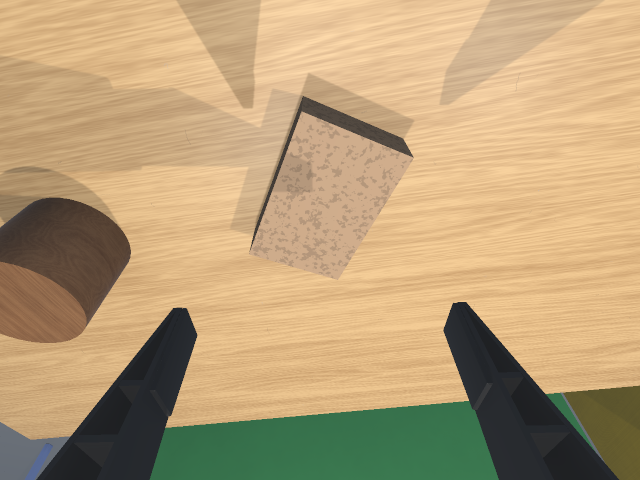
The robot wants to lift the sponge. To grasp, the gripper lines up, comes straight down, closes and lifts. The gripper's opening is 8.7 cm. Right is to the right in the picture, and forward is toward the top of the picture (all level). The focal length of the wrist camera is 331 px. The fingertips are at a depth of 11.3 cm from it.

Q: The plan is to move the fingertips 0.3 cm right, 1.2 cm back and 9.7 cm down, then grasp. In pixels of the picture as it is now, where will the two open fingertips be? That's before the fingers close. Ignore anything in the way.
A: (249, 201) and (395, 198)

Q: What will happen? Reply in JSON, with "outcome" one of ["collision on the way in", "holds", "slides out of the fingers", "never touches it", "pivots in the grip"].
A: {"outcome": "holds"}

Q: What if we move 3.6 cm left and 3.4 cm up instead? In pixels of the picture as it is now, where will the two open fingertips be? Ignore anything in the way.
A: (15, 429) and (350, 422)

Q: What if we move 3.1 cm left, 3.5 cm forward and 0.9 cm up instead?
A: (26, 263) and (369, 256)
